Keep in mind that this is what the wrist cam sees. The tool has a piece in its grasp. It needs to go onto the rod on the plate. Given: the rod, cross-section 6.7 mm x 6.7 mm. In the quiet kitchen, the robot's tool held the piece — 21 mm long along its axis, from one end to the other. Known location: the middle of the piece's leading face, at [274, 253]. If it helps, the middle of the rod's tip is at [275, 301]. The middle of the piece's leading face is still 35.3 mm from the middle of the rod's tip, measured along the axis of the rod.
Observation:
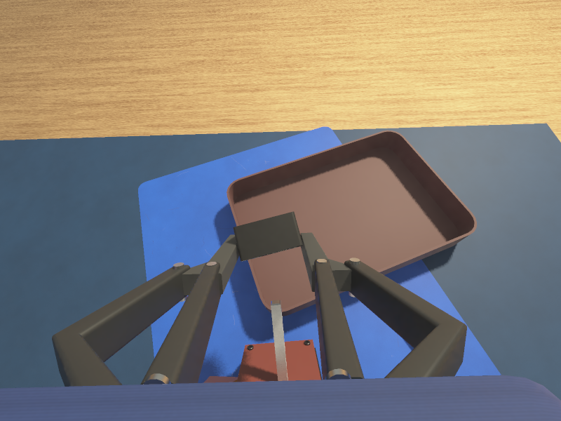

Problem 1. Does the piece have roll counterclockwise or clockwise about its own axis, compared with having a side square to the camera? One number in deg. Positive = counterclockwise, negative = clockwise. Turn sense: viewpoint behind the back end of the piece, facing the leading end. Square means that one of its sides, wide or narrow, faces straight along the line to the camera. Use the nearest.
-4

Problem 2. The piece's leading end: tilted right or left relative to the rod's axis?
Right

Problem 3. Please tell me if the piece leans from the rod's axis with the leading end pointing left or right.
Right

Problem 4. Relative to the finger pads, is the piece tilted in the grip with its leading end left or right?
Right

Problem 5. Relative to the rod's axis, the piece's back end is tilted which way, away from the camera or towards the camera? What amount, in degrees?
Away, 16°

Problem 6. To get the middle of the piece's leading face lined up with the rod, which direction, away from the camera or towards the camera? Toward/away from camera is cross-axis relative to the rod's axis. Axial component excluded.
Away

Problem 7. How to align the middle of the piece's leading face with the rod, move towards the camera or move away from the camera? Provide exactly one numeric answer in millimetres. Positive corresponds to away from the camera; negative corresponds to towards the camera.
3.7
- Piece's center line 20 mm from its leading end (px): [266, 223]
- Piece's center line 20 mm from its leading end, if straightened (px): [271, 223]
